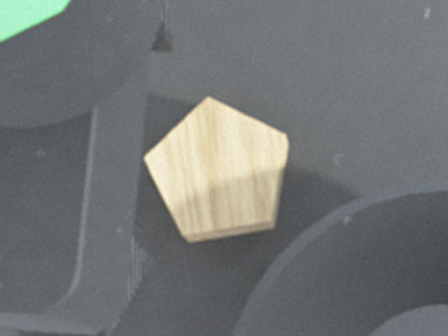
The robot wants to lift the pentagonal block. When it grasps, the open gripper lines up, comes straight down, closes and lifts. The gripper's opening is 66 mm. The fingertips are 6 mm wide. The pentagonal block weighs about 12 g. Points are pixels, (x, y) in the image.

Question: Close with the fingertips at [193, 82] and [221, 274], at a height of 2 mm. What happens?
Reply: It's held firmly, and lifts cleanly.
